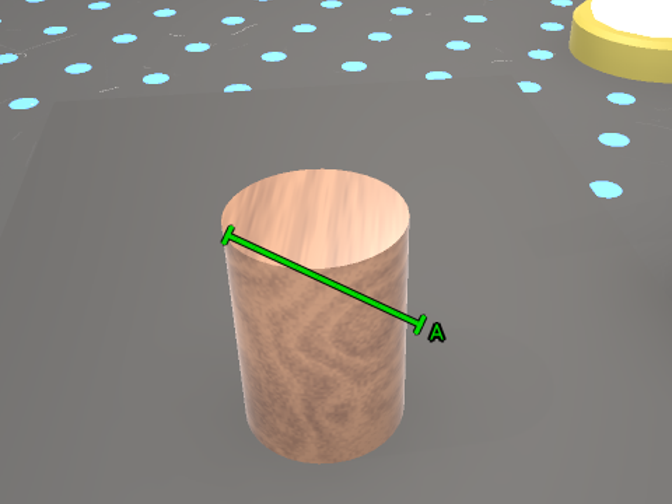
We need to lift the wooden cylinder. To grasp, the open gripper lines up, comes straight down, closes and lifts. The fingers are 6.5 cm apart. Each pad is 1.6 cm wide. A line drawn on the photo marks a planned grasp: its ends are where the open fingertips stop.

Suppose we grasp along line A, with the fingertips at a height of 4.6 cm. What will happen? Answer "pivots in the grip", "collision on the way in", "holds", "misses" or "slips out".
holds
